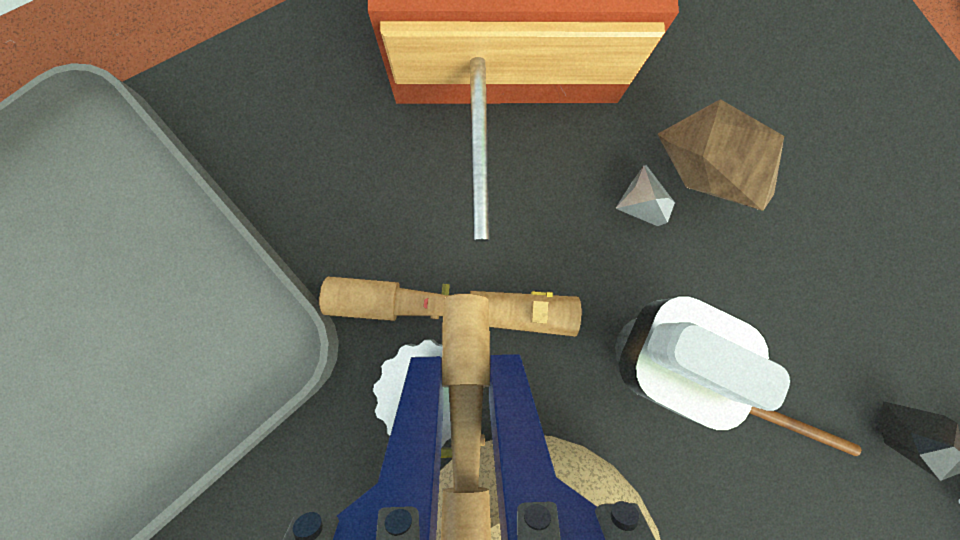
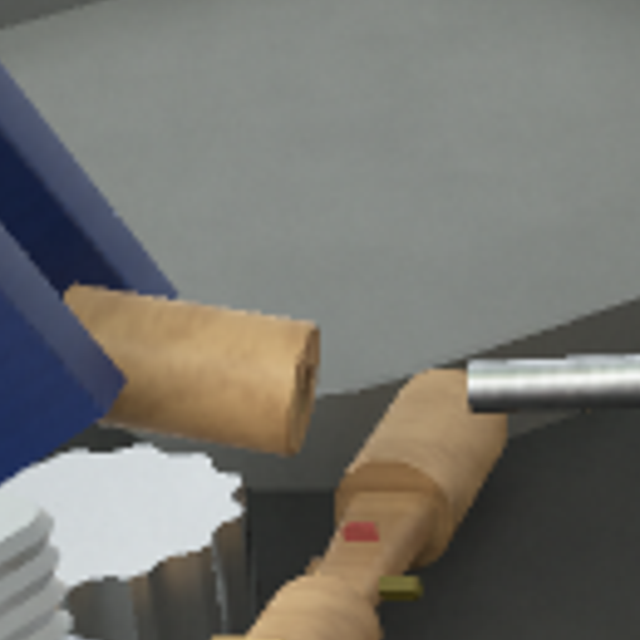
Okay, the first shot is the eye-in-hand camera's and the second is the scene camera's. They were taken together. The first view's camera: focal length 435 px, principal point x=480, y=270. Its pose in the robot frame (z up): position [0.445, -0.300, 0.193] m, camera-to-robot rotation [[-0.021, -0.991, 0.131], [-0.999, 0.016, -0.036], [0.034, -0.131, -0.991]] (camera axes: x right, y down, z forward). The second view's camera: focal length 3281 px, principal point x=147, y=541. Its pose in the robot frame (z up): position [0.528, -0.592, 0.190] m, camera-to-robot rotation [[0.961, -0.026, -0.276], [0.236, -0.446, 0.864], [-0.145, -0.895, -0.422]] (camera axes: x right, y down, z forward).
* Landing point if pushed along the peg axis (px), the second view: x=480, y=382
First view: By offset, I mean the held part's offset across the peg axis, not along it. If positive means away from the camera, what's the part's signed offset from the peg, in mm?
+1.5 mm
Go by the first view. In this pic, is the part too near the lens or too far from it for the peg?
Too far
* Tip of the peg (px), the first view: x=481, y=240
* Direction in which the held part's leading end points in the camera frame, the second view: [0.97, 0.17, -0.20]
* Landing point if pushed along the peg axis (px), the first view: x=465, y=241
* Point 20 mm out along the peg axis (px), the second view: x=270, y=396
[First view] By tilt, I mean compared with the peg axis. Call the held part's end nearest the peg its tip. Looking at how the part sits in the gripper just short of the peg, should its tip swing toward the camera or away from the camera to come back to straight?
Its tip should swing 12° toward the camera.
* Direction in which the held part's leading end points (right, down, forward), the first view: [-0.01, -0.94, 0.34]
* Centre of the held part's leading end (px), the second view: x=305, y=389
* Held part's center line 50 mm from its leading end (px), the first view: x=466, y=486
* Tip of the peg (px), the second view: x=471, y=388
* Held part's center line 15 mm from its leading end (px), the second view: x=159, y=366
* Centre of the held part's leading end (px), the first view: x=465, y=299
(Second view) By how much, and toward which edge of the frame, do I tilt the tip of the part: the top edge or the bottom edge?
11° toward the top edge
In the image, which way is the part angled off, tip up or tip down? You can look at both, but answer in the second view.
Tip down
